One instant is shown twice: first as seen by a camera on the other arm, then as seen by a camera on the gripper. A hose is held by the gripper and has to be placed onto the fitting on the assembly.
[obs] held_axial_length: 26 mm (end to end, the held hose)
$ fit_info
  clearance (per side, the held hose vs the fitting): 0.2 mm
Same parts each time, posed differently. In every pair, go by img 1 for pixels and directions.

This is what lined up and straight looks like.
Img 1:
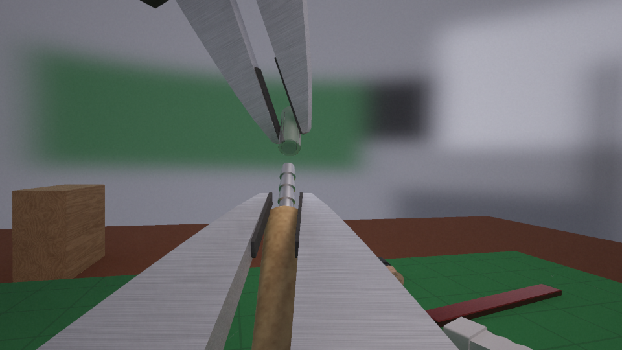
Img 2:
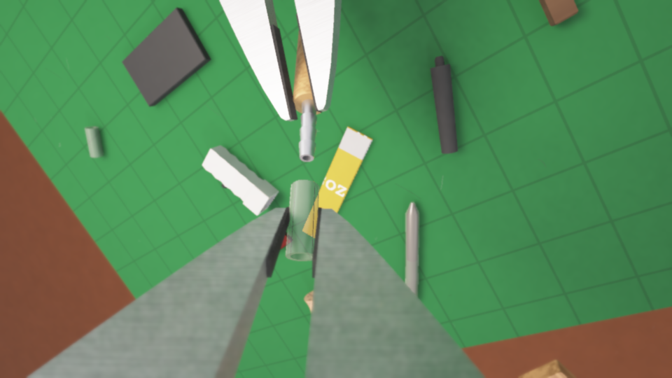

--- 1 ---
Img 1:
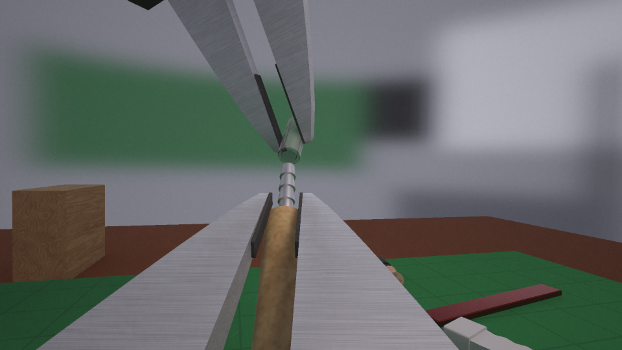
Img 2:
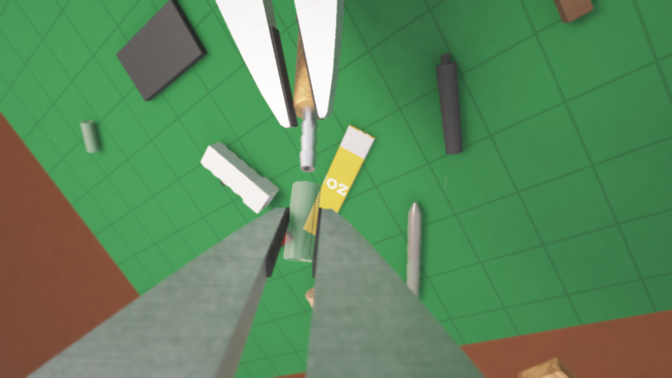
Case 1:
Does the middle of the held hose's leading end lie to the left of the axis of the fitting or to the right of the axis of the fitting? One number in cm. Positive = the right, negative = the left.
0.00
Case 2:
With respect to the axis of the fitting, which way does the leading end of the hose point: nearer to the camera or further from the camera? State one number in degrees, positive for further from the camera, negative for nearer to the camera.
-4
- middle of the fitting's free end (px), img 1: (288, 166)
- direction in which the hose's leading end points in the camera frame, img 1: [-0.12, 0.66, -0.74]
